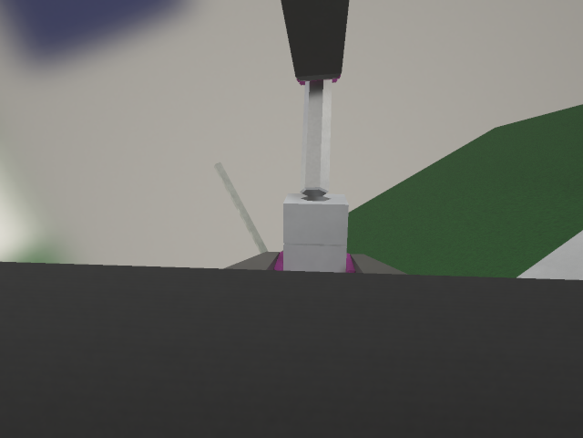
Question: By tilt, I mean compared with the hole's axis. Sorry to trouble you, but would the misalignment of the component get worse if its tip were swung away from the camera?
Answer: No
